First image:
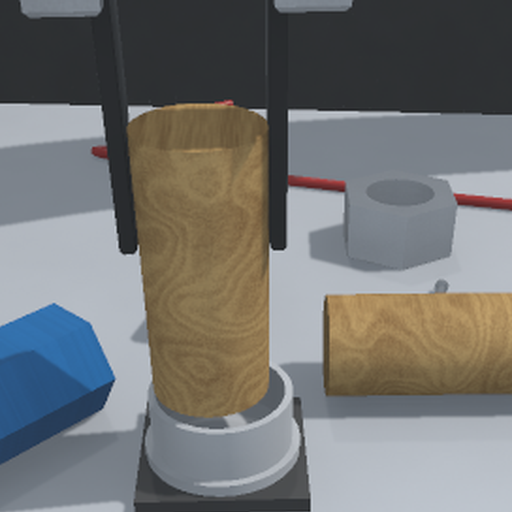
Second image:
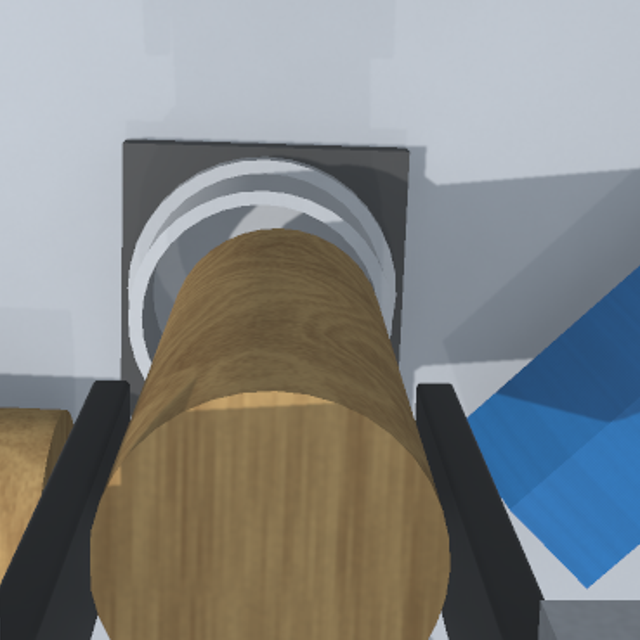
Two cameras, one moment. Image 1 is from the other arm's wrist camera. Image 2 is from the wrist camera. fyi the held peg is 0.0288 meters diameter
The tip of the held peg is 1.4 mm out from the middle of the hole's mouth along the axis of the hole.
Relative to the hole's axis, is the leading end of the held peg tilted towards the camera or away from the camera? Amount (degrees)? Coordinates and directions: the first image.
1° away
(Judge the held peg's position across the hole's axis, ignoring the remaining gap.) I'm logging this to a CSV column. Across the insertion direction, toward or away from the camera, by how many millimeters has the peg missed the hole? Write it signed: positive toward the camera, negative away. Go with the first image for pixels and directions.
-1.2
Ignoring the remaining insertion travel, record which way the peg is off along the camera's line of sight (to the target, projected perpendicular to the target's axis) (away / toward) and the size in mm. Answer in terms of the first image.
Away, 1.2 mm
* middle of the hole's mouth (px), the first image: x=220, y=389
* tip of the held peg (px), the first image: x=211, y=382
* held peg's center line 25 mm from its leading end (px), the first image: x=206, y=293
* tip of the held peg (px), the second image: x=276, y=331
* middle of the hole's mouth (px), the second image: x=260, y=320
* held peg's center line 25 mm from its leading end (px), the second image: x=274, y=395
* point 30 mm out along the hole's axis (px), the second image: x=255, y=400
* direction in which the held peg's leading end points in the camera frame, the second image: [-0.02, -0.15, 0.99]
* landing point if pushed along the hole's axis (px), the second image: x=276, y=328
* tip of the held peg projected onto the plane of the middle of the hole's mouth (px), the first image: x=211, y=387
